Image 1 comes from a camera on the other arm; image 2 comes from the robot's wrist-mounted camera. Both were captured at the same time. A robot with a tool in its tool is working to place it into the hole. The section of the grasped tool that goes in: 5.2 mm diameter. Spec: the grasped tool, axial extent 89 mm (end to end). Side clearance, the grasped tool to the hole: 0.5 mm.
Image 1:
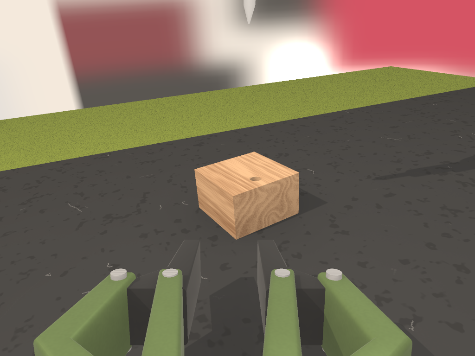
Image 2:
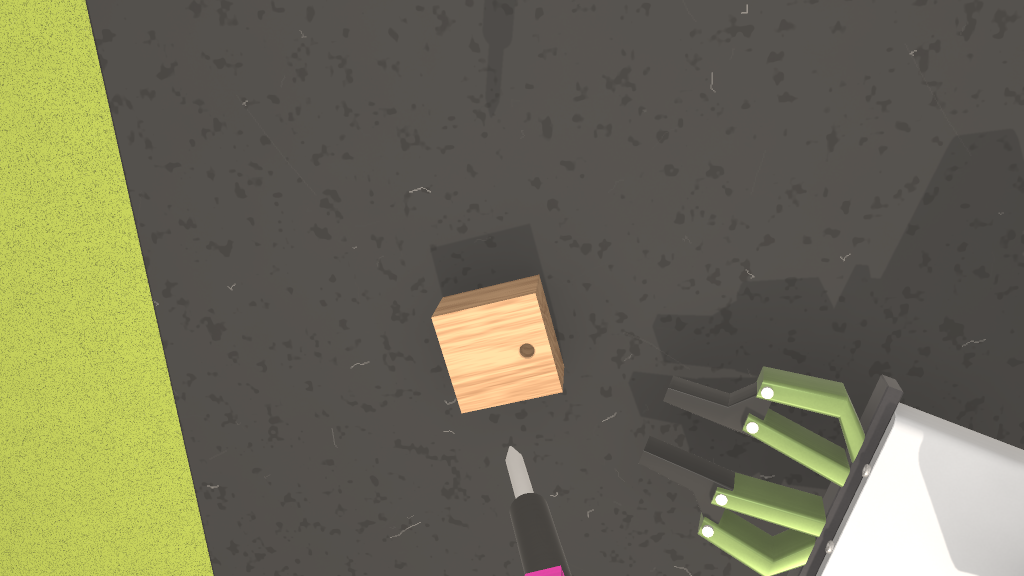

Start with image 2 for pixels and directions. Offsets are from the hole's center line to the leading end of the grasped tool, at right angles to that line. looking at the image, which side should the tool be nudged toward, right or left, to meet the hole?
left
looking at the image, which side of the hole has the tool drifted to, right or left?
right
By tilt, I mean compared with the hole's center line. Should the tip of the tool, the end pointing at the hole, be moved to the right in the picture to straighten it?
Yes
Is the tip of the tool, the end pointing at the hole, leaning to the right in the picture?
No
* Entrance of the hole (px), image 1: (255, 178)
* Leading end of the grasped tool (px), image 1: (248, 23)
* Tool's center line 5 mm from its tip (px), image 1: (249, 11)
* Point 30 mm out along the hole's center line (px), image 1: (253, 125)
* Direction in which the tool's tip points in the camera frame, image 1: [-0.01, 0.79, 0.62]
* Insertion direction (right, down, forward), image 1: [0.06, 0.90, 0.42]
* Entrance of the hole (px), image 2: (526, 351)
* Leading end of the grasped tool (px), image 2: (510, 446)
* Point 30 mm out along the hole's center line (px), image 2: (520, 381)
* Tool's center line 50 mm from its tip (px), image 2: (540, 548)
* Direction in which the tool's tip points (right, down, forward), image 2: [-0.15, -0.30, 0.94]
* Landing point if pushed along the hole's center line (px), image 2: (528, 351)
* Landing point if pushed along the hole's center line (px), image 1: (255, 178)
